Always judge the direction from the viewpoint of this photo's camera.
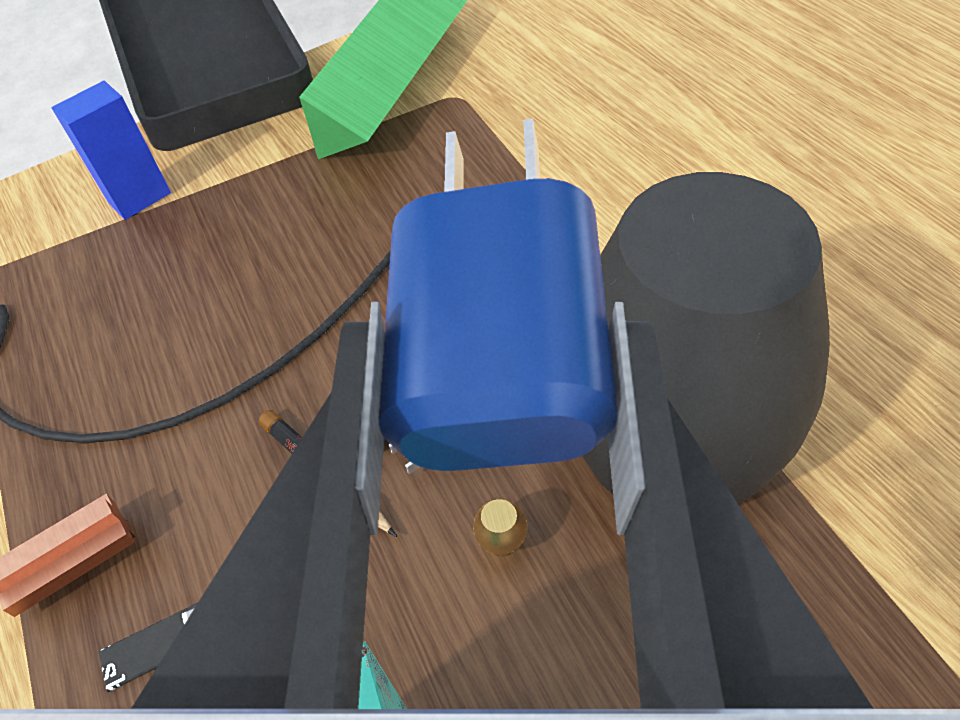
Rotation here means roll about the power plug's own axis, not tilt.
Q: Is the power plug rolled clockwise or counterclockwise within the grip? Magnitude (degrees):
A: 11.9° counterclockwise
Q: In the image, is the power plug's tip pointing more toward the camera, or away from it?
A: Away
